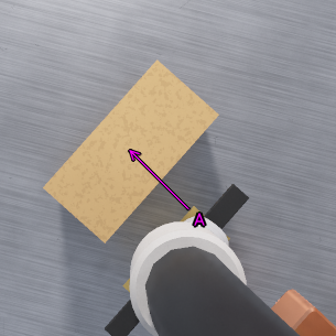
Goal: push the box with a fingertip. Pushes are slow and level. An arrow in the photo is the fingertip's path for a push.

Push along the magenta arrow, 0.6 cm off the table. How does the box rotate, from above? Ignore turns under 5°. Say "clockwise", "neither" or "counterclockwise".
neither
